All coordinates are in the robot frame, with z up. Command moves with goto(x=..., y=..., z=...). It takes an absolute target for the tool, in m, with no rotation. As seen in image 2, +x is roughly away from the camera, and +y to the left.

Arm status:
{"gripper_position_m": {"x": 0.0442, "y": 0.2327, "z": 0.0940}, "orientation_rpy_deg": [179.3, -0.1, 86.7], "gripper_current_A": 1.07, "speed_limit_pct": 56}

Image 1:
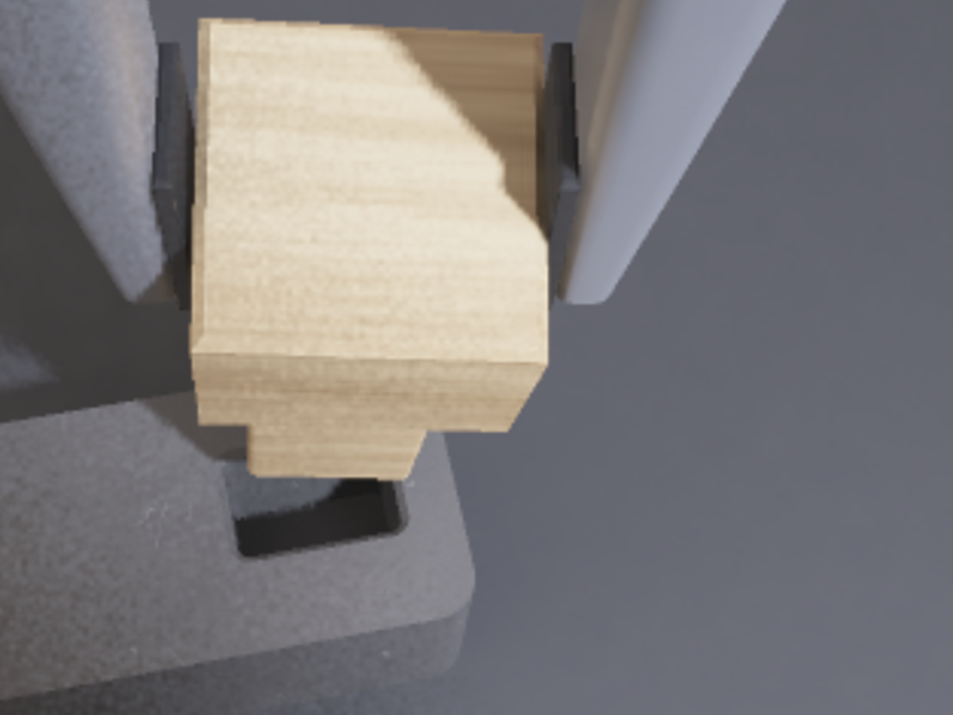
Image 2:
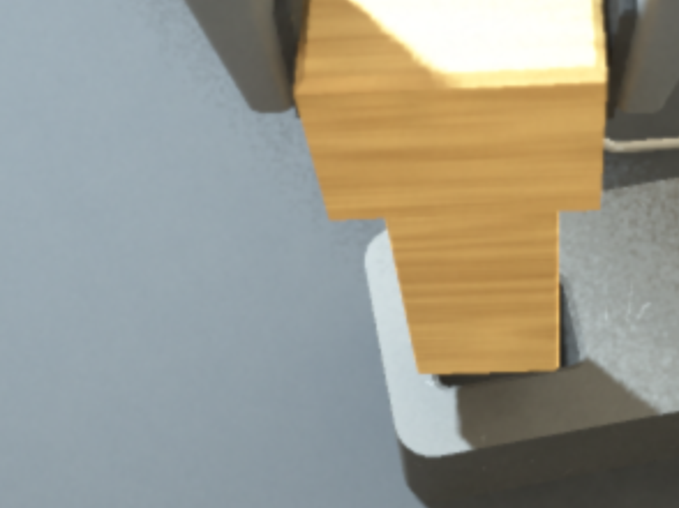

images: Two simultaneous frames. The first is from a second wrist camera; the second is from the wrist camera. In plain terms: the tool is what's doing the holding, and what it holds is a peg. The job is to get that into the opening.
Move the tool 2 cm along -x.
goto(x=0.0242, y=0.2327, z=0.0940)
